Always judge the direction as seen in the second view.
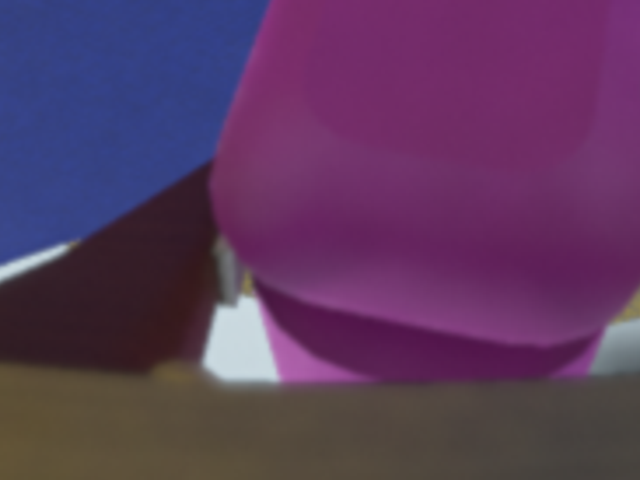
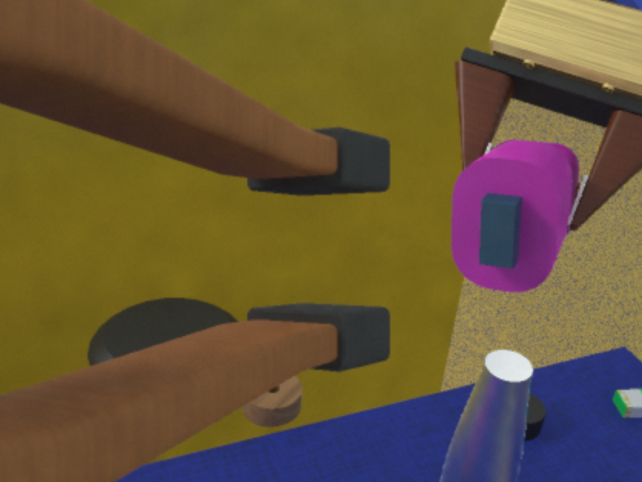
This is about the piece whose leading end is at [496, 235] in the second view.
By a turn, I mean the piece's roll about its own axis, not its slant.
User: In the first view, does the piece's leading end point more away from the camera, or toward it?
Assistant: away
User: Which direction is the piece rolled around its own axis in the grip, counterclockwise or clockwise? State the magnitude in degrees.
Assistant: counterclockwise, 13 degrees
